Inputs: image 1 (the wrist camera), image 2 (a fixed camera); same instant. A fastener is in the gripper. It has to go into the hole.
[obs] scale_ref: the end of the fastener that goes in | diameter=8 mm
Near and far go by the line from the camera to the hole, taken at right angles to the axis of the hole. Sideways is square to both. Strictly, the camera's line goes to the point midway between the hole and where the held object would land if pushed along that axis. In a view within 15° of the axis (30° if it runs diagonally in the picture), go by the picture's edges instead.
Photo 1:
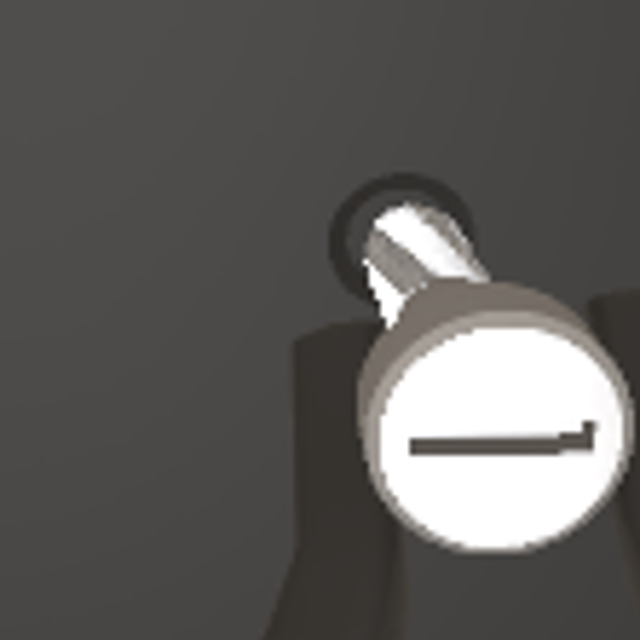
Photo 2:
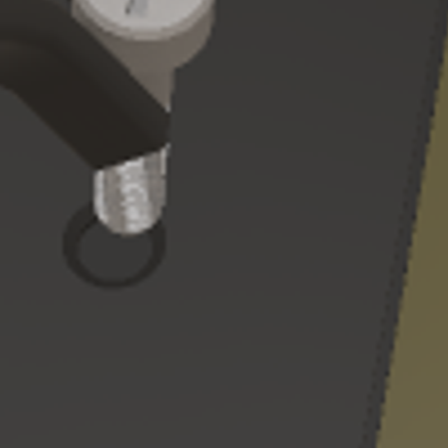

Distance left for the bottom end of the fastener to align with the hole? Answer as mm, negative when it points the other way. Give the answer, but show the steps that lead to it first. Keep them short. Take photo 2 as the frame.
Leading end at (128, 207), hole at (114, 242)
Gap along the axis ≈ 9.1 mm
Pushed straight in, it lands at (131, 242)
Its miss has a component of 17.4 px right
Scale that way ≈ 8.33 px/mm
Offset = 17.4 / 8.33 = 2.1 mm
Final answer: +2.1

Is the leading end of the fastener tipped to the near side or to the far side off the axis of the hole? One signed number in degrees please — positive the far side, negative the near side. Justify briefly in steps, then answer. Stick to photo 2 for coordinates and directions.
If it were straight, the fastener would be seen about 28° from end-on
It's seen about 29° from end-on
Its rear end leans 29 - 28 = 1° to the far side, so its leading end points to the near side
Final answer: -1

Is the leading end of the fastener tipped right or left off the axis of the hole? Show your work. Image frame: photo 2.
Leading end at (128, 207)
30 mm back along its center line: (137, 74)
If it were straight, that would be at (115, 78)
The difference has a component of 22.5 px right
At about 9.07 px/mm, that's 22.5 / 9.07 = 2.5 mm
Its rear end leans asin(2.5 / 30) = 5° that way, so its leading end points left
Final answer: left
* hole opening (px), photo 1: (402, 242)
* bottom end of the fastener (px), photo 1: (414, 250)
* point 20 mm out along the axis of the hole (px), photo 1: (435, 317)
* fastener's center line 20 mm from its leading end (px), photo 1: (442, 311)
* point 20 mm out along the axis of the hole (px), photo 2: (105, 161)
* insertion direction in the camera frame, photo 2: [-0.01, 0.49, 0.87]
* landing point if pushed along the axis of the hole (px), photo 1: (400, 219)

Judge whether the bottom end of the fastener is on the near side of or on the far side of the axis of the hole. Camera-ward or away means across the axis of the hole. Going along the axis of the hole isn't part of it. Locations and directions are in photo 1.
near side

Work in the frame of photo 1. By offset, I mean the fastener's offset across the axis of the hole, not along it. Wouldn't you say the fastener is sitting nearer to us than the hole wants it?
Yes
